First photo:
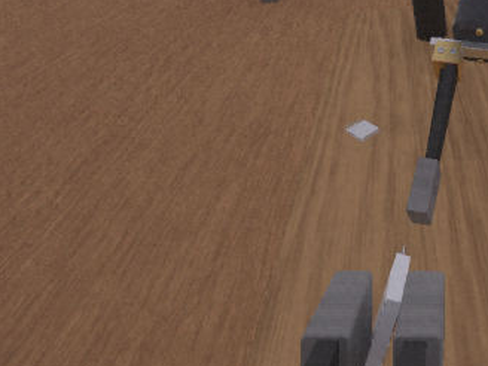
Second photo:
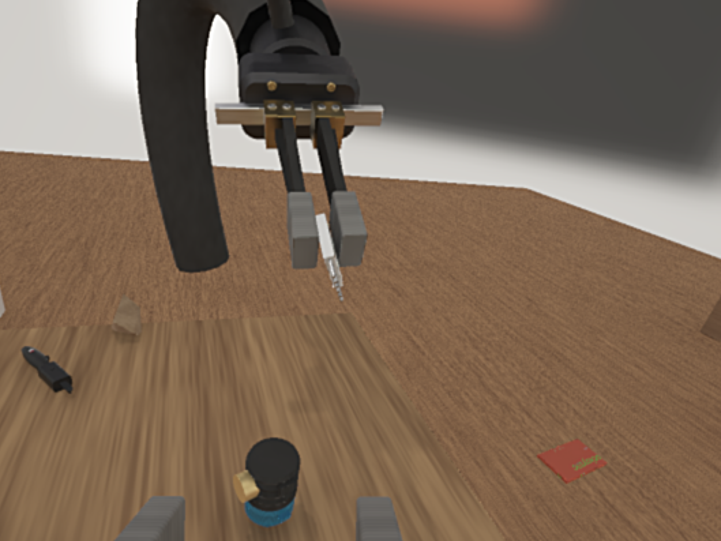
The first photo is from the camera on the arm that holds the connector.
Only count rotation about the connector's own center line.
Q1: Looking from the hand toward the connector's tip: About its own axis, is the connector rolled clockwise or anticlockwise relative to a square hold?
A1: clockwise
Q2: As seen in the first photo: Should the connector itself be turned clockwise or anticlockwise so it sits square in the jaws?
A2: anticlockwise
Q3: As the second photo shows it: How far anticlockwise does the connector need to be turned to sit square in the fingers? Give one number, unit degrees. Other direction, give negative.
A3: -17
